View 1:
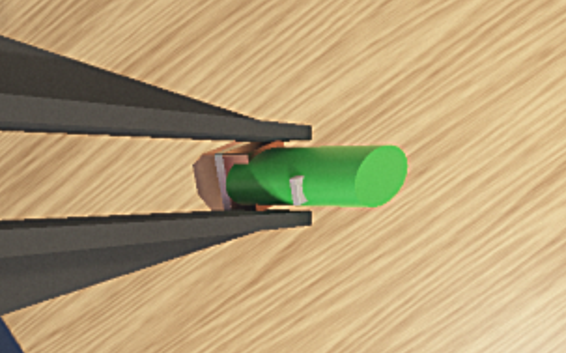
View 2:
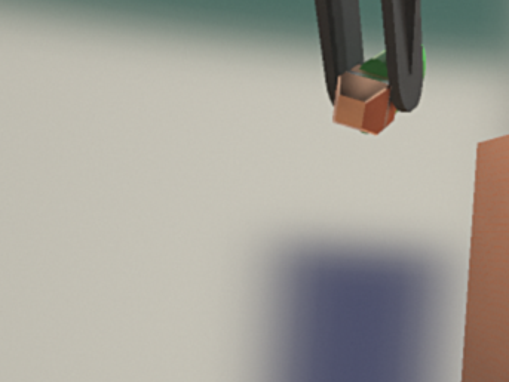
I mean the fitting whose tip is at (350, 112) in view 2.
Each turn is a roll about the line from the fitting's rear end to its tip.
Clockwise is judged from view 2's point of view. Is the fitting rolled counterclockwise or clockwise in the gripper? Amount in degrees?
clockwise, 15 degrees
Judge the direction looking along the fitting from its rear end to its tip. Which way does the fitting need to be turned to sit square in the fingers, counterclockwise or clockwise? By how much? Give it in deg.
clockwise, 15 degrees
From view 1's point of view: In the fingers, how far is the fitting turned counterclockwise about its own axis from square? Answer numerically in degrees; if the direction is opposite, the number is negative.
+15
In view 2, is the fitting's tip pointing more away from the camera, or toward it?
toward
